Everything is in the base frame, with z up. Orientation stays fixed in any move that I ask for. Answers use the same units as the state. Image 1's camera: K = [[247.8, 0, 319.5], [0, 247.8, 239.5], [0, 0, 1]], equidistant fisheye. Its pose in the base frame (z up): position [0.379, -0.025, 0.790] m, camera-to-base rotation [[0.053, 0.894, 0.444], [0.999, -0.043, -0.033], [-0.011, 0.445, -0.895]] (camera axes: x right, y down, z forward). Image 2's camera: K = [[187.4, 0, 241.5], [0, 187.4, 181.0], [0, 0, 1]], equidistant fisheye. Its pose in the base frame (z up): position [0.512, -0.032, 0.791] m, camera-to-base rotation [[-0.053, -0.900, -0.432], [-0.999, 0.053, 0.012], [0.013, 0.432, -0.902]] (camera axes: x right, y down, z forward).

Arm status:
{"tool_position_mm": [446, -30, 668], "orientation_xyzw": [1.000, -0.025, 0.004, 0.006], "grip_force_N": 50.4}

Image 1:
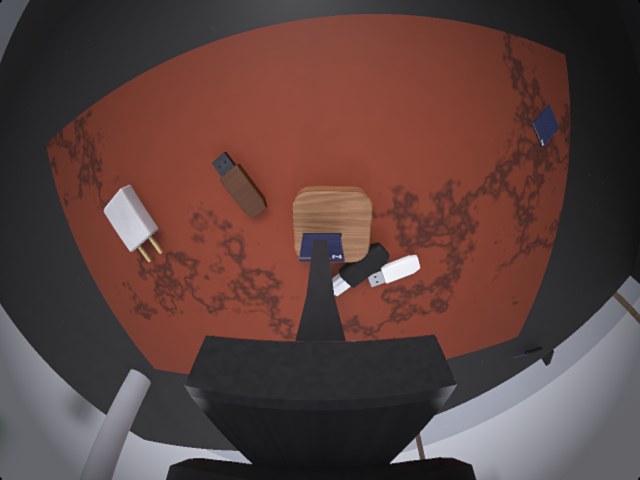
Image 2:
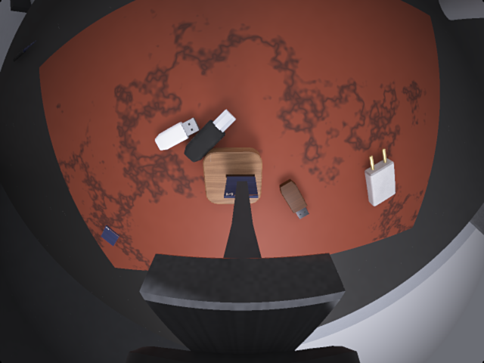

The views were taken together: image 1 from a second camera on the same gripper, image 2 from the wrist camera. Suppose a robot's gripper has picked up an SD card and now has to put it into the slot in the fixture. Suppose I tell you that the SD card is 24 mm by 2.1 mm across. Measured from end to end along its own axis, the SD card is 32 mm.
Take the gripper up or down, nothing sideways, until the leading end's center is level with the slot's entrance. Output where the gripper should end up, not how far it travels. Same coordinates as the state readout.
[446, -30, 667]
